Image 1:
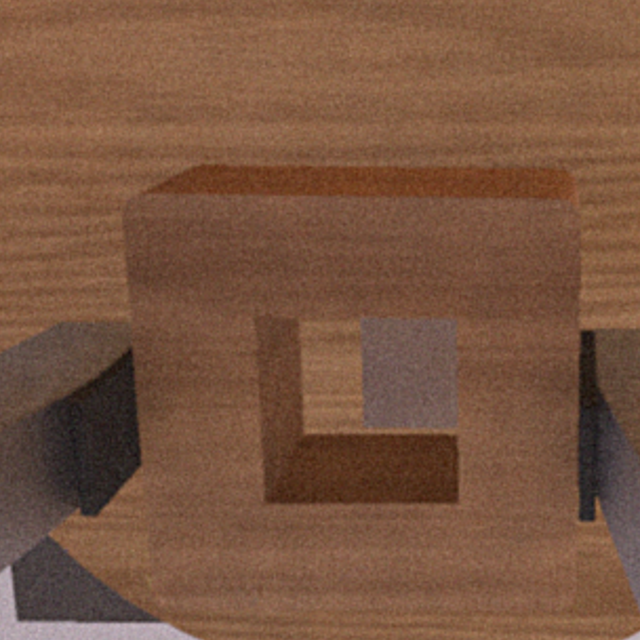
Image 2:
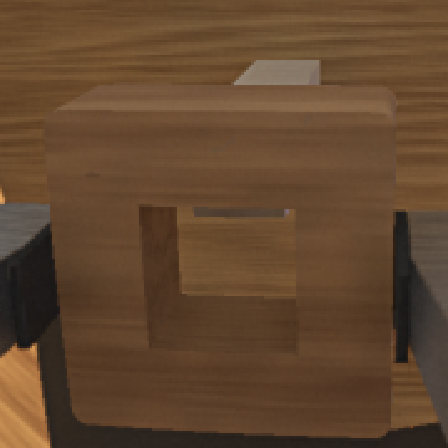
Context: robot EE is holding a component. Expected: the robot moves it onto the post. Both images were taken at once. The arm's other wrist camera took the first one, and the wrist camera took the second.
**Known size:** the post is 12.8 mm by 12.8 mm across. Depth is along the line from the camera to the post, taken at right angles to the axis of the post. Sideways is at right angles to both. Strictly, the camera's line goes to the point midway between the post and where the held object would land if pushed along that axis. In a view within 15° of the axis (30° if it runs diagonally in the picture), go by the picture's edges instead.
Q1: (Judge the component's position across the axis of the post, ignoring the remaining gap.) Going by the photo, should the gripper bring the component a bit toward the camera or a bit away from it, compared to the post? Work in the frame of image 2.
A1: A bit toward the camera, 3.8 mm.
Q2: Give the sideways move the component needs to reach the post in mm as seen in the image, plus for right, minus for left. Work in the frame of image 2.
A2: -4.4 mm
